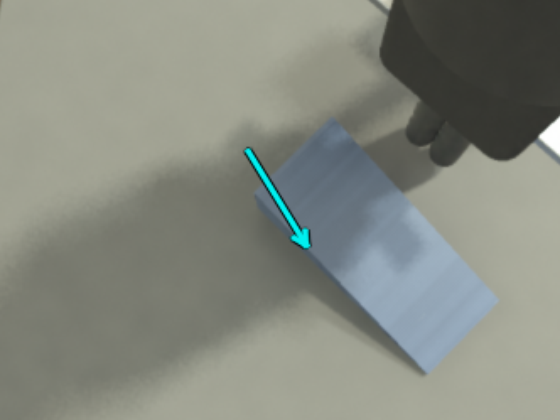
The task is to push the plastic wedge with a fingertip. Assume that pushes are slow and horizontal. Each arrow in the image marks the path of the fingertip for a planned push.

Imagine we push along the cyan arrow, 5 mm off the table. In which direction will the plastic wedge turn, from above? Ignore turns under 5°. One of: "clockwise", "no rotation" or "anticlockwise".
anticlockwise
